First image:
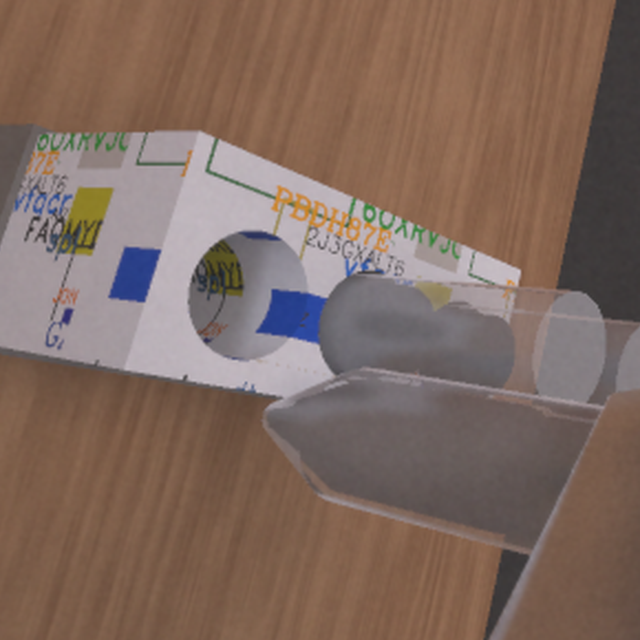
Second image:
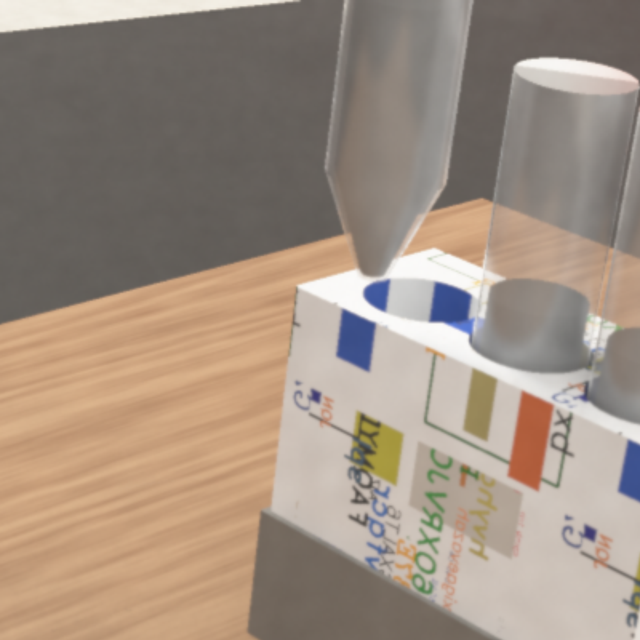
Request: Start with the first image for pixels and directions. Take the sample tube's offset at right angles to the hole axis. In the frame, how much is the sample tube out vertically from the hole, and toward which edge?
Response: 24.4 mm, toward the bottom edge
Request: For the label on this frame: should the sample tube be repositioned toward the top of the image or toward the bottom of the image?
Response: Top
